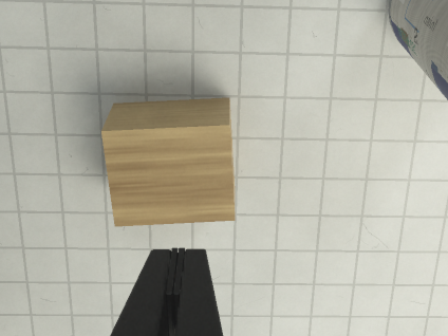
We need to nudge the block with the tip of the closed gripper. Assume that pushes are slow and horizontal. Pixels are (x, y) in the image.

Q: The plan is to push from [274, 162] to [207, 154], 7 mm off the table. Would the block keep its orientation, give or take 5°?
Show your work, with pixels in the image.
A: In the image, it goes mostly left.
The center of mass is at [173, 160]. Projected to the push's height, it's at [175, 150].
The push's line passes through the center of mass.
Pushing left, through the center of mass, slides it with almost no turn.
Answer: Yes
